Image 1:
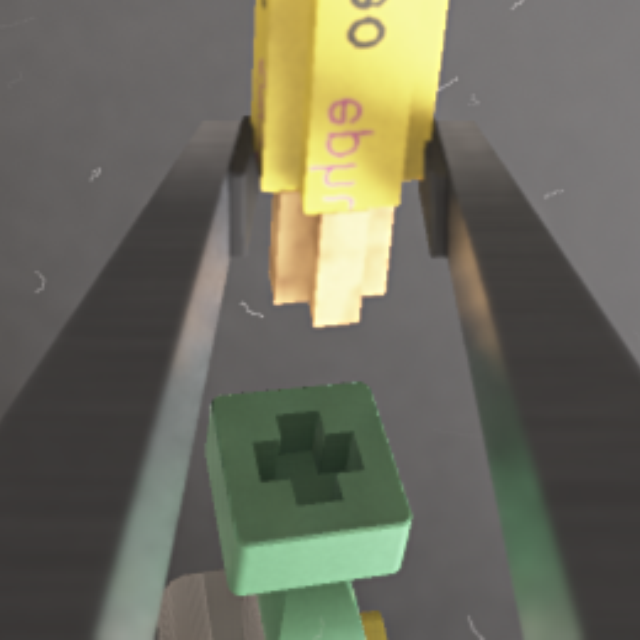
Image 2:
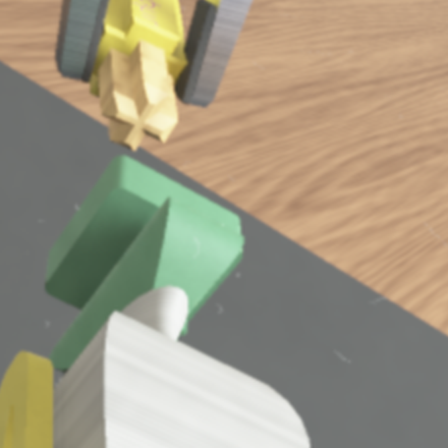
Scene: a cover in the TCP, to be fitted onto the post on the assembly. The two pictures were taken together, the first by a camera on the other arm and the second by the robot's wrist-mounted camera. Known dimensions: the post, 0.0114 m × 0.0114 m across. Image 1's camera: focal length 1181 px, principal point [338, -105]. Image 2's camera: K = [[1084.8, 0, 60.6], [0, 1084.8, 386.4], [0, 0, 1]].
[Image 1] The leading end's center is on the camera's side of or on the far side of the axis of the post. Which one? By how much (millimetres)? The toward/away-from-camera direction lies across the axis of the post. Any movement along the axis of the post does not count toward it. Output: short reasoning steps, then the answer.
Image 1: leading end at [308, 456], post at [325, 295]
Image 2: leading end at [142, 237], post at [139, 123]
Let g be the gap along the axis, d the offset away from image 1's camera, and s the offset to the right in image 1
s ≈ -0.5 mm
In image 1 it looks 17.7 mm out along the axis: 0.72 g - 0.7 d = 17.7
In image 2 it looks 15.5 mm out along the axis: 0.52 g + 0.8 d + 0.3 s = 15.5
Solving: g = 26.7 mm, d = 2.2 mm
Answer: Far side, 2.2 mm
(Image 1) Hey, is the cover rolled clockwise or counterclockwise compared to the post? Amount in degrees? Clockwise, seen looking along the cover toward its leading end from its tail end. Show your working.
Across its leading end, its midline runs from [222, 466] to [390, 446]
Matched to the post, that would run from [221, 462] to [391, 450]
So it's rolled about 3° clockwise
Answer: Clockwise, 3 degrees
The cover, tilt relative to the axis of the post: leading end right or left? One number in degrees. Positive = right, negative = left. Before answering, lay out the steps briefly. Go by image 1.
Leading end at [308, 456]
30 mm back along its center line: [278, 621]
If it were straight, that would be at [295, 620]
The difference has a component of 17.5 px left
At about 7.91 px/mm, that's 17.5 / 7.91 = 2.2 mm
Its tail end leans asin(2.2 / 30) = 4° that way, so its leading end points right
Answer: 4
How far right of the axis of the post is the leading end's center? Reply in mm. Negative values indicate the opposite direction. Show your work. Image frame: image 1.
Leading end at [308, 456], post at [325, 295]
Gap along the axis ≈ 26.8 mm
Pushed straight on, it lands at [321, 280]
Its miss has a component of 4.6 px left
Scale that way ≈ 9.52 px/mm
Offset = 4.6 / 9.52 = 0.5 mm
Answer: -0.5
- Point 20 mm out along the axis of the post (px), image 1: [314, 430]
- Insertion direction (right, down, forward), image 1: [0.06, -0.90, -0.43]
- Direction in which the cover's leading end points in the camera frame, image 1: [0.14, -0.90, -0.42]
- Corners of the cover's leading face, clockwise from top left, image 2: [118, 150], [243, 218], [163, 314], [45, 255]
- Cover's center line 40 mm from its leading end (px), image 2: [137, 441]
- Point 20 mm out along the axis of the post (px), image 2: [147, 197]
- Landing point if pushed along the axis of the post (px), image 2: [133, 134]
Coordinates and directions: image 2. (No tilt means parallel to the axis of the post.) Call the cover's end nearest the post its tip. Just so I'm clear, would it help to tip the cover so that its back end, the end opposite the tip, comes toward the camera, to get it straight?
No
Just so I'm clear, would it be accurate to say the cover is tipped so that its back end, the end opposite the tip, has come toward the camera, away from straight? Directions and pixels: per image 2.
Yes
